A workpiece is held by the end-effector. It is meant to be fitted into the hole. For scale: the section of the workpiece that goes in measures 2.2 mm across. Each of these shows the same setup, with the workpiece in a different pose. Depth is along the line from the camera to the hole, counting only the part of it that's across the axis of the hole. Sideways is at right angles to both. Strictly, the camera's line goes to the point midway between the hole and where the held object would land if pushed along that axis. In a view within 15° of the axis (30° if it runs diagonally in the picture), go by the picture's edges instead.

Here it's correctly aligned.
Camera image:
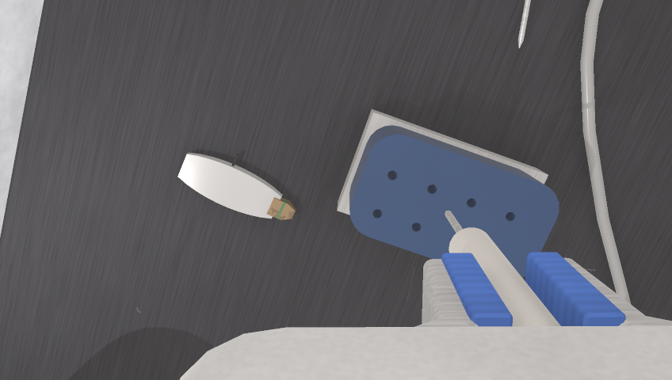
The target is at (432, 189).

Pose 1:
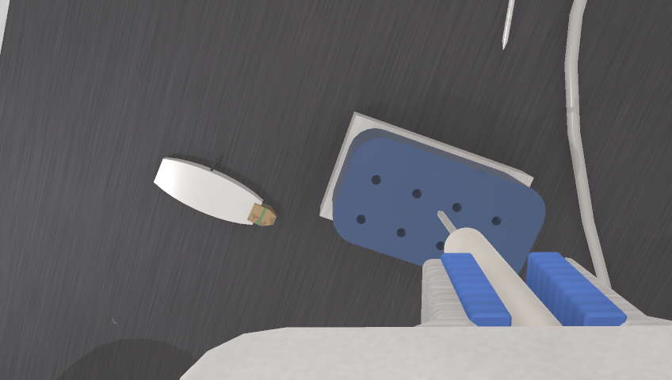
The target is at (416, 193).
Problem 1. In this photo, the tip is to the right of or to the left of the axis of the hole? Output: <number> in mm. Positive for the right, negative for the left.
+3
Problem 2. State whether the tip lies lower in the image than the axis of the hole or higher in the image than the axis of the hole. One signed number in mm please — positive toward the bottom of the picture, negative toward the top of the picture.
0
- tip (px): (438, 211)
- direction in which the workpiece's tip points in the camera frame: [-0.01, -0.25, 0.97]

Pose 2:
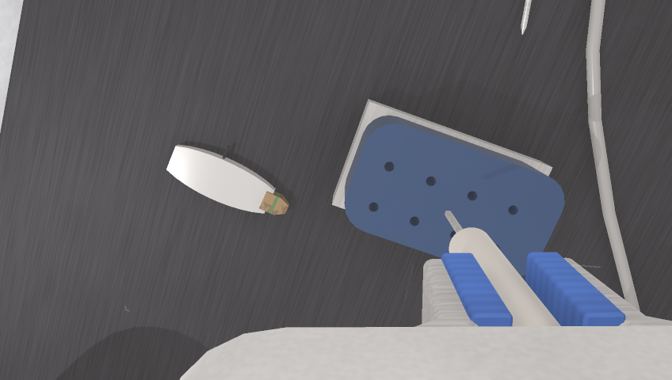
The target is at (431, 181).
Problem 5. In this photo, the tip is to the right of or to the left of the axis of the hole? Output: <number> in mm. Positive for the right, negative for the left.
+2
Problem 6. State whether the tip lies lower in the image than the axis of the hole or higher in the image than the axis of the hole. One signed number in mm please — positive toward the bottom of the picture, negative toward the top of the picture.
+5
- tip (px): (446, 210)
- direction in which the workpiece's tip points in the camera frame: [0.02, -0.25, 0.97]

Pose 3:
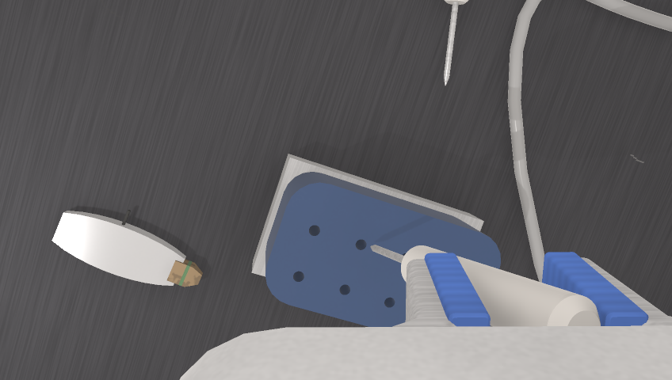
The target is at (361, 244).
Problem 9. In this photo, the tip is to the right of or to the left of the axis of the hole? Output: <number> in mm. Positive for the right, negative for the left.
+3
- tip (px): (370, 246)
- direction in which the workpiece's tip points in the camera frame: [-0.32, -0.05, 0.94]

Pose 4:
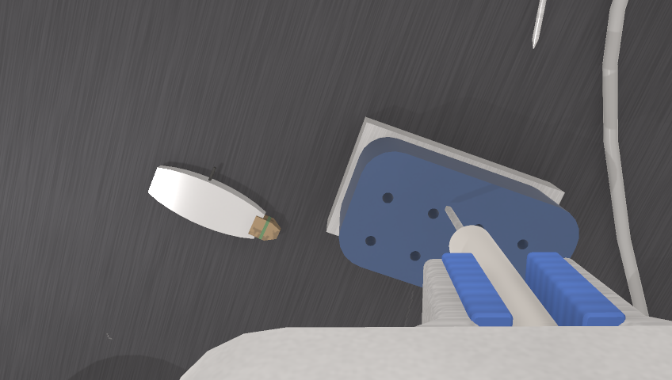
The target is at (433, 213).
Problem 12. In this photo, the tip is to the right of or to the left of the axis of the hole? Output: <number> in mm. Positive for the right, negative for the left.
+5
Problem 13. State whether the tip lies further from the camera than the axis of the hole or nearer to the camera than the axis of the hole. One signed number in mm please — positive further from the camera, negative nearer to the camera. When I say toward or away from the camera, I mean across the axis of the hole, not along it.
-1
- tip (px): (446, 206)
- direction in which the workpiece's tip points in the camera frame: [0.02, -0.28, 0.96]

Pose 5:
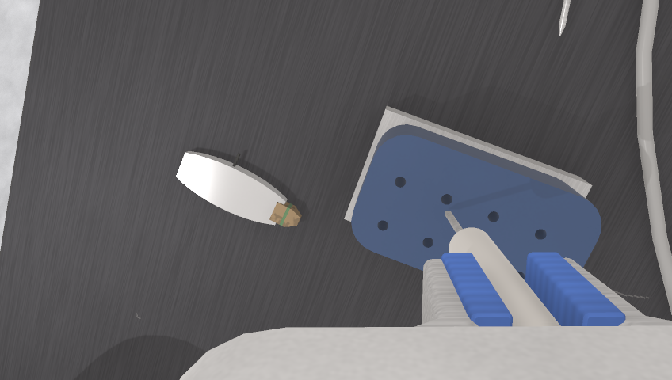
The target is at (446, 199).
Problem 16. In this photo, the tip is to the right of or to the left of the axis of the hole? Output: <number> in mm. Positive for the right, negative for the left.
-1
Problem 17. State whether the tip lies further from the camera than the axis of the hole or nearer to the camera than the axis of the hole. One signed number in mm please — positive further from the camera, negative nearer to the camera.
+3
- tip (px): (446, 210)
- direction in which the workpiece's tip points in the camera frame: [0.02, -0.25, 0.97]

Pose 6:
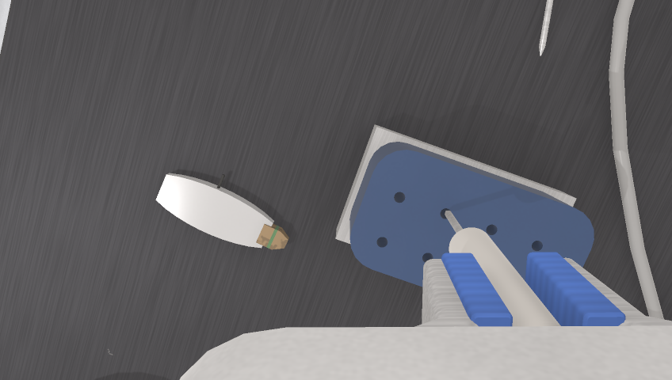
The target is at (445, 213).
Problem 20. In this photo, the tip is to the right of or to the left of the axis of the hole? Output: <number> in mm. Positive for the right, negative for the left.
0
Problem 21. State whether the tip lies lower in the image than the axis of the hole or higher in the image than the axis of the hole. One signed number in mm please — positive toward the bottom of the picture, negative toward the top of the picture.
-1
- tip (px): (446, 210)
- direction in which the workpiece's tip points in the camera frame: [0.02, -0.25, 0.97]

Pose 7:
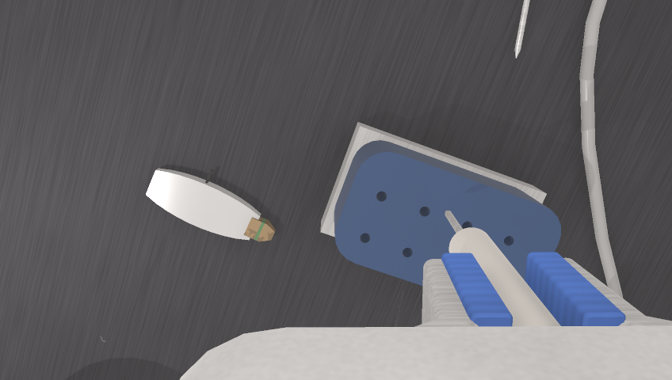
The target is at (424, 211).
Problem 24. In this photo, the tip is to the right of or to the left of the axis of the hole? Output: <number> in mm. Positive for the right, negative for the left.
+5
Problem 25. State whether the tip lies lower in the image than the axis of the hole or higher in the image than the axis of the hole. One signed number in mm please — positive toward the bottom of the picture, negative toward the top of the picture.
-3
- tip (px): (446, 210)
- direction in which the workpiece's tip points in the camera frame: [0.02, -0.25, 0.97]
